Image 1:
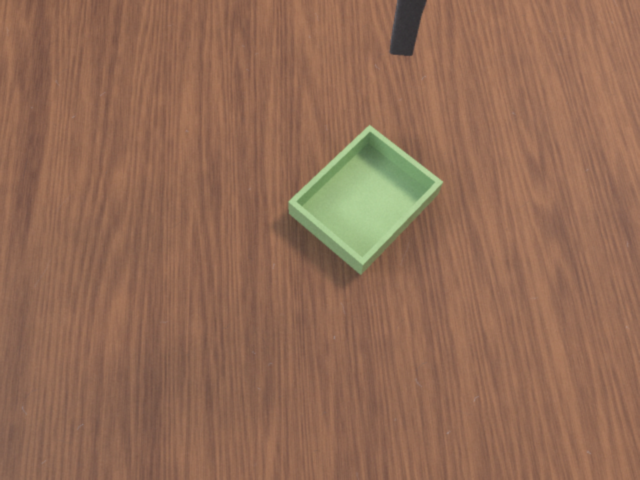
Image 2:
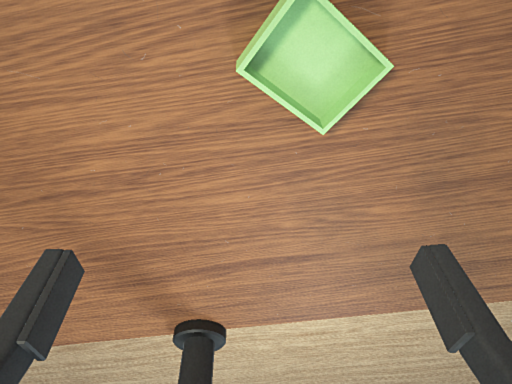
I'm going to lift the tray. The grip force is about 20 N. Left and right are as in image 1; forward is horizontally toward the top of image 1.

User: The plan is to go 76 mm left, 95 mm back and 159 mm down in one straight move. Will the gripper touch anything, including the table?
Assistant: No
